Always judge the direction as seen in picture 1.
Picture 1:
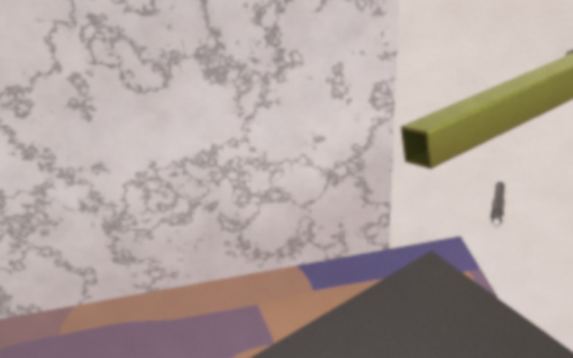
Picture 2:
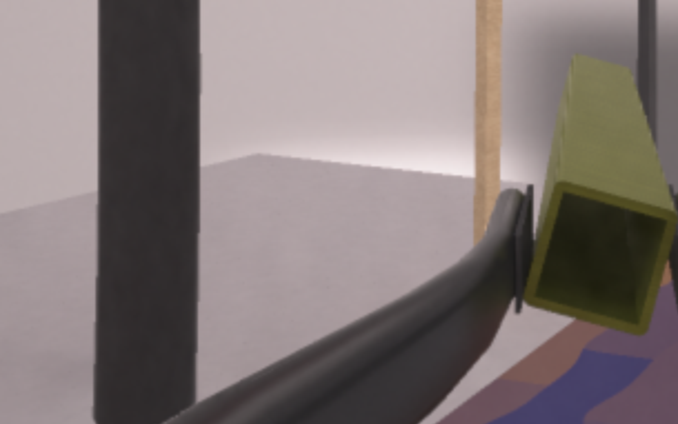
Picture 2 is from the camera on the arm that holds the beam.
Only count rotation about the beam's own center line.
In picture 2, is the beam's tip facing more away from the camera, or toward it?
Away
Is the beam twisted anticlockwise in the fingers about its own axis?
Yes
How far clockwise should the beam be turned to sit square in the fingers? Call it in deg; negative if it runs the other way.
15
